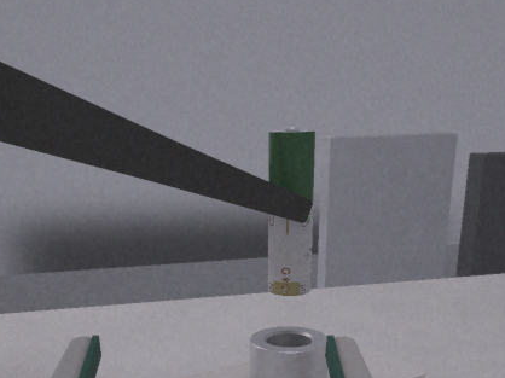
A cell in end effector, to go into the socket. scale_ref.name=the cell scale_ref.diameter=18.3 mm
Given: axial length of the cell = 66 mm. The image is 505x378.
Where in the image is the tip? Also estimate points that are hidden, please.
(289, 290)

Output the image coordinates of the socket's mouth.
(289, 338)

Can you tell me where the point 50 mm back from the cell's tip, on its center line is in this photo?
(291, 170)

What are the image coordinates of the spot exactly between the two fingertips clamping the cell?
(297, 207)

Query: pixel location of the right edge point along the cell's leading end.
(310, 290)

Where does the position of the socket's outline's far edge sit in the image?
(289, 331)

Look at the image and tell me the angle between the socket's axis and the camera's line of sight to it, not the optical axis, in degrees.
71°

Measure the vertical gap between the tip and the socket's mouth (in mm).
22.1 mm

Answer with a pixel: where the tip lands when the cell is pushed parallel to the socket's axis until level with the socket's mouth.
(288, 339)

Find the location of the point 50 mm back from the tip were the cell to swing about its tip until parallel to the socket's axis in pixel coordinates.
(291, 170)
